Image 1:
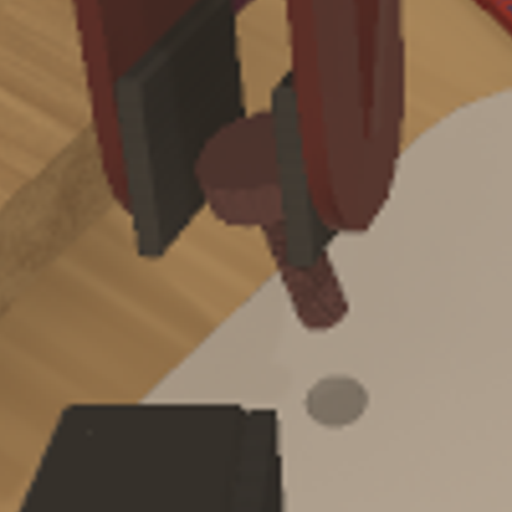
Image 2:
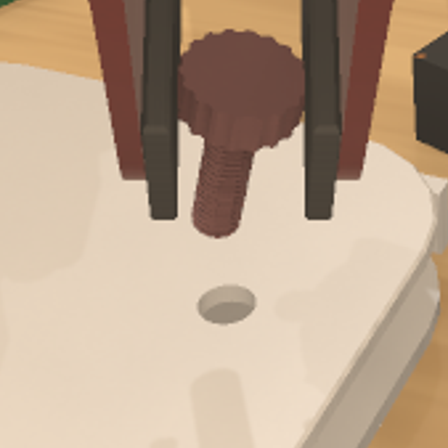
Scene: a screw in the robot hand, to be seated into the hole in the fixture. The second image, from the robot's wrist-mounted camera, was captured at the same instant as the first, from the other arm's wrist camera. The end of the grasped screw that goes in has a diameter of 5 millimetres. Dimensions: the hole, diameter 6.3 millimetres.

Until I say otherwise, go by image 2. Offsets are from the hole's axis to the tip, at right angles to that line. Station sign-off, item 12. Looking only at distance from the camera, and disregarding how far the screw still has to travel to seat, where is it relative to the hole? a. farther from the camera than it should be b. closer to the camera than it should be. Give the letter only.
b

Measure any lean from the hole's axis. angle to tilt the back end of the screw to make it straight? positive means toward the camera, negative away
-11°

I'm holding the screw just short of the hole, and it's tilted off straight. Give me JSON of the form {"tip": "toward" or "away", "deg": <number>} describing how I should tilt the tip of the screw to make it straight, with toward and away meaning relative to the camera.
{"tip": "toward", "deg": 11}

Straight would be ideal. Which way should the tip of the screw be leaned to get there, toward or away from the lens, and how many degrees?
Toward the lens, 11°

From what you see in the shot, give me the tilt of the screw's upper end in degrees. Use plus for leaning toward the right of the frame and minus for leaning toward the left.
13°

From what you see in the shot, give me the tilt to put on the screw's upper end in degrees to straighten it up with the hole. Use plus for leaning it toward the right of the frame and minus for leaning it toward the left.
-13°

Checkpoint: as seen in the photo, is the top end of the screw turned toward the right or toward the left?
right
